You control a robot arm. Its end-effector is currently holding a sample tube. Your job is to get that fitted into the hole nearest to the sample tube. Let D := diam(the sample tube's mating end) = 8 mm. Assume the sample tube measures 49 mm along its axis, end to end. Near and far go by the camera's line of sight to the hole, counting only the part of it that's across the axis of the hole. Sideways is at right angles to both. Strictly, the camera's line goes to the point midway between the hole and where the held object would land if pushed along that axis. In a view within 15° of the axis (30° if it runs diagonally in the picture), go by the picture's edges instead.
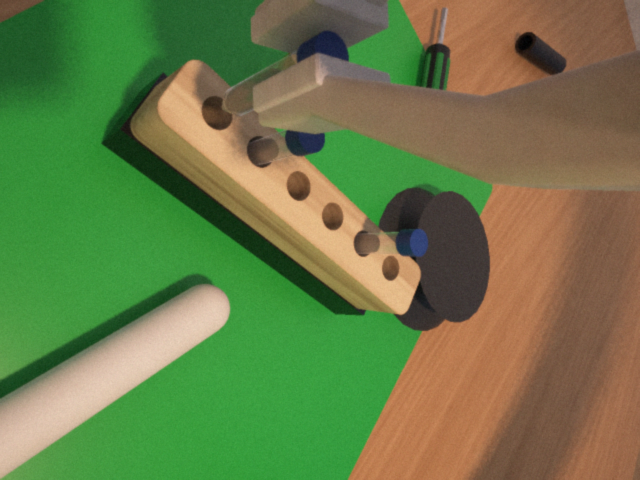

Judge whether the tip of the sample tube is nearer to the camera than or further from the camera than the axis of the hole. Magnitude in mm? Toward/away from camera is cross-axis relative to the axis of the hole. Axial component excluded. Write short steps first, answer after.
Tip at (224, 107), hole at (217, 113)
Gap along the axis ≈ 6.7 mm
Pushed straight in, it lands at (214, 112)
Its miss has a component of 2.4 px nearer to the camera
Scale that way ≈ 2.81 px/mm
Offset = 2.4 / 2.81 = 0.9 mm
Answer: 0.9 mm nearer
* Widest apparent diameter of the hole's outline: 36 px
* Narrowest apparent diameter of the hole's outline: 29 px
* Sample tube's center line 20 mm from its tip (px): (260, 89)
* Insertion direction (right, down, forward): [-0.63, 0.02, 0.78]
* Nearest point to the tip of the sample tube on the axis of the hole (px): (227, 108)
